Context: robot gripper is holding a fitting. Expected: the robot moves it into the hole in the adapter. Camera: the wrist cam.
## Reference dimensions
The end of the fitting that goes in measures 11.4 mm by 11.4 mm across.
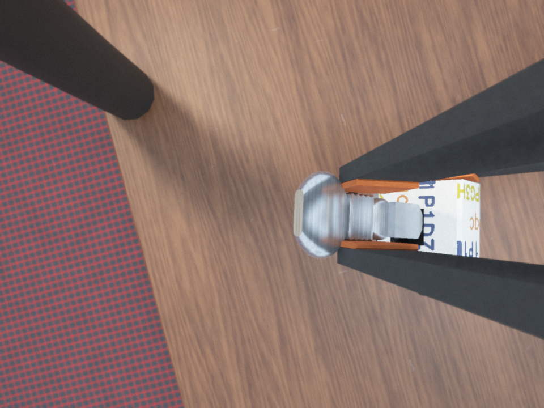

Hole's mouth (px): (406,226)
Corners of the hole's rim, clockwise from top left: (390,208), (424,208), (423,245), (390,243)
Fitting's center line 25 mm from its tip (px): (366,218)
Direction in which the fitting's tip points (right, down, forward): [0.83, 0.07, 0.56]

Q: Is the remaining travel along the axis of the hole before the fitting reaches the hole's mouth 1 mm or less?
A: Yes
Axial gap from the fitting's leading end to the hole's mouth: 0.6 mm
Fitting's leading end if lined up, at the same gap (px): (405,226)
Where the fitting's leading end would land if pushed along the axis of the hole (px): (417,222)
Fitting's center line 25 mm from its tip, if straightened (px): (379,219)

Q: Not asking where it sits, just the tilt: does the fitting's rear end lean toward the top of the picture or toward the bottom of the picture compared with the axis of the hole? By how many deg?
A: 0 degrees

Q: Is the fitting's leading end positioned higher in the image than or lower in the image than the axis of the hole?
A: Higher

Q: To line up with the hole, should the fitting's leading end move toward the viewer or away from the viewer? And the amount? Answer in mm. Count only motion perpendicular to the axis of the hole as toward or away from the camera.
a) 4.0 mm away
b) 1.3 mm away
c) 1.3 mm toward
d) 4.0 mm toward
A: a

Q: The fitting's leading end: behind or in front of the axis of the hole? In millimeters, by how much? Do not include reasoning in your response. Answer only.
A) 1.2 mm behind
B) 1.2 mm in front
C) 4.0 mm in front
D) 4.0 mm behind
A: C

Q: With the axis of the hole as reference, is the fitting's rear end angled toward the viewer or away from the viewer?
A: Away
